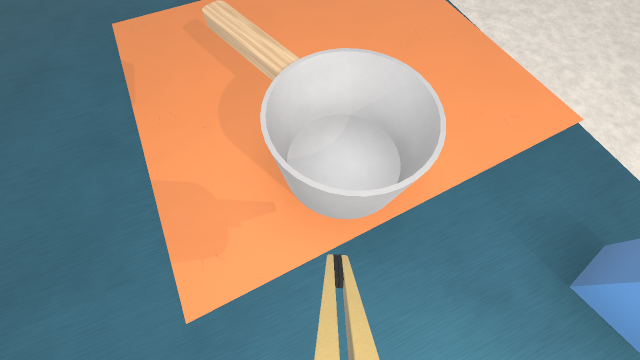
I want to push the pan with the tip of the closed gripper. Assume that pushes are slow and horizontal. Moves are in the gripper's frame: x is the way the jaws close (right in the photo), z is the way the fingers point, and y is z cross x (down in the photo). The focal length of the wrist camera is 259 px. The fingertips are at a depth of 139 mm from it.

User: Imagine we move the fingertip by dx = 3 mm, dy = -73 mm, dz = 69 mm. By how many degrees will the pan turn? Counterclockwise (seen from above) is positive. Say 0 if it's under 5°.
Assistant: 0

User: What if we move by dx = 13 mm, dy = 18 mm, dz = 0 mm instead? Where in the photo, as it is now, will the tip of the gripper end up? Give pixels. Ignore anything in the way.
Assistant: (357, 288)

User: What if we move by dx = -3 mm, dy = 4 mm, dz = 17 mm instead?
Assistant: (330, 247)
